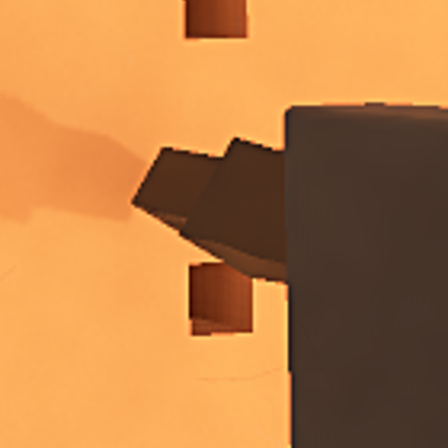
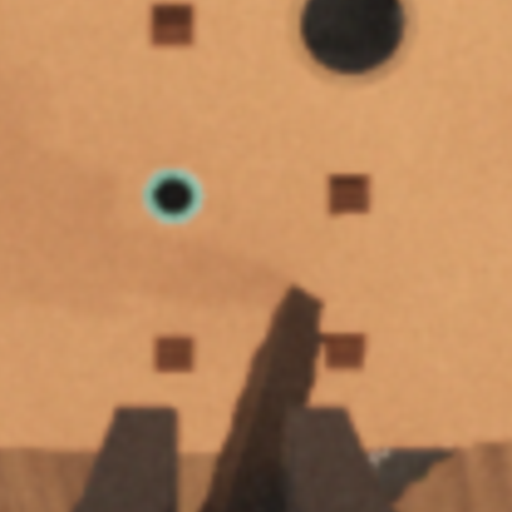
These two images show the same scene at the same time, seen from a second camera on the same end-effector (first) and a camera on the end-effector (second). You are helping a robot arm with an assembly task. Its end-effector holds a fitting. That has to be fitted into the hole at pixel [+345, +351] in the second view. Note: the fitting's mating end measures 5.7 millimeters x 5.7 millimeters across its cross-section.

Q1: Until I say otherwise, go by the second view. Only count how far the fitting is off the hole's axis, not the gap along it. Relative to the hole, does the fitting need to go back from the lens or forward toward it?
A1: Back from the lens, 11.5 mm.
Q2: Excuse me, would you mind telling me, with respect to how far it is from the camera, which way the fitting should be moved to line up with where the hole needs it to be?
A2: Farther from the camera
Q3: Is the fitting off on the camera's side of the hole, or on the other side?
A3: the camera's side
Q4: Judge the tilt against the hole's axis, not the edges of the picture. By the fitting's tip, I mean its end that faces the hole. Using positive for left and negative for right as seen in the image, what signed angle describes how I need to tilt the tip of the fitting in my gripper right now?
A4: 10°
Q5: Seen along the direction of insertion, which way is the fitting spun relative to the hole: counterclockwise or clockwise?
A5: It's spun clockwise.
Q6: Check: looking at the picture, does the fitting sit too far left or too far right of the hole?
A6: Too far left
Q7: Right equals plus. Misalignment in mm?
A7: -5.6 mm
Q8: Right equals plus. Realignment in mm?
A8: 5.6 mm
